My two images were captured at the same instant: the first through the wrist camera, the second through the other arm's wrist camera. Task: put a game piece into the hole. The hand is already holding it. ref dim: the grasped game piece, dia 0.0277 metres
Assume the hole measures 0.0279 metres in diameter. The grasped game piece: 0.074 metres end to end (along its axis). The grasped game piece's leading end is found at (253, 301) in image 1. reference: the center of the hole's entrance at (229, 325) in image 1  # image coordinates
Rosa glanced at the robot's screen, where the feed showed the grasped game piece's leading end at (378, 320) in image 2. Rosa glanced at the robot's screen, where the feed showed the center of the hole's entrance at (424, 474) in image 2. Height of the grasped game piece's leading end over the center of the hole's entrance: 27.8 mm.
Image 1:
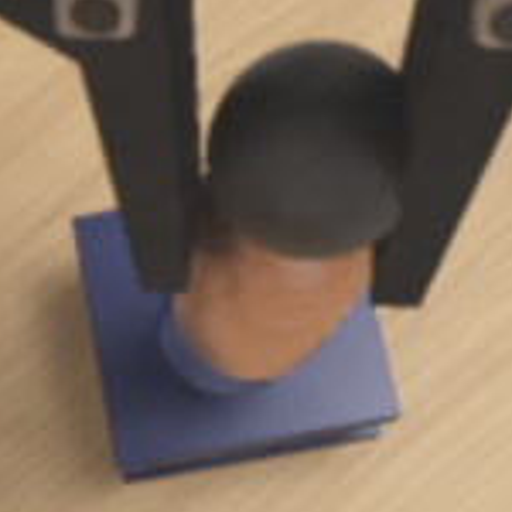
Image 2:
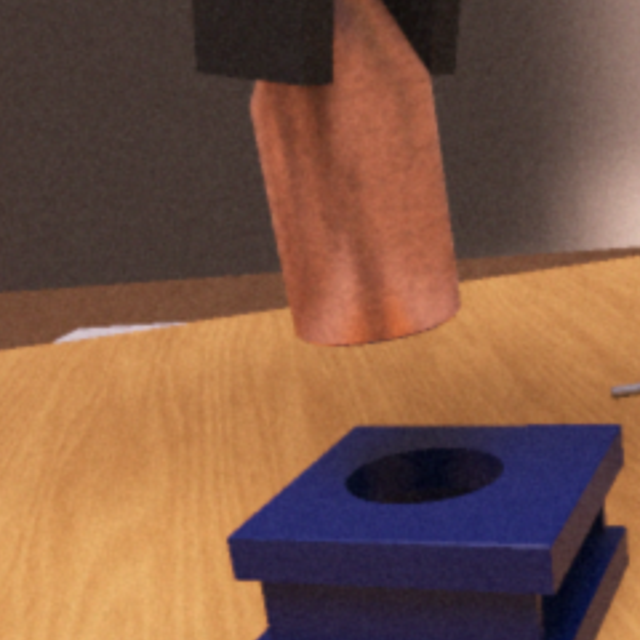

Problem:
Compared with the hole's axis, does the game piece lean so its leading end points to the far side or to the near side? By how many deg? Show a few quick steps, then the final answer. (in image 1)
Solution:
Leading end at (253, 301)
50 mm back along its center line: (297, 191)
If it were straight, that would be at (275, 188)
The difference has a component of 0.2 px to the near side
At about 7.49 px/mm, that's 0.2 / 7.49 = 0.0 mm
Its tail end leans asin(0.0 / 50) = 0° that way
Answer: 0°
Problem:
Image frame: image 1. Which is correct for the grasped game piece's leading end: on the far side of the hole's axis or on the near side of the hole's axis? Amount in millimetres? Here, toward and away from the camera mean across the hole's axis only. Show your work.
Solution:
Image 1: leading end at (253, 301), hole at (229, 325)
Image 2: leading end at (378, 320), hole at (424, 474)
Let g be the gap along the axis, d the offset away from image 1's camera, and s the offset to the right in image 1
s ≈ 3.6 mm
In image 1 it looks 4.6 mm out along the axis: 0.27 g + 0.96 d - 0.03 s = 4.6
In image 2 it looks 25.9 mm out along the axis: 0.94 g - 0.22 d - 0.25 s = 25.9
Solving: g = 27.8 mm, d = -2.9 mm
Answer: Near side, 2.9 mm
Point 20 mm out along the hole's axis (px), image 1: (232, 296)
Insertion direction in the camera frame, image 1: [0.10, 0.20, 0.97]
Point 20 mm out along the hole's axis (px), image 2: (410, 362)
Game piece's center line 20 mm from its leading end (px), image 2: (357, 196)
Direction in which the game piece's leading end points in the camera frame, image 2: [0.15, 0.89, 0.43]
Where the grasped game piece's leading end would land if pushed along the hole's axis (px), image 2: (398, 479)
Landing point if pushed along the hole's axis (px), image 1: (245, 342)
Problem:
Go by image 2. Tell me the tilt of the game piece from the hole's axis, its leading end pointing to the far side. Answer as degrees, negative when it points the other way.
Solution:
+2
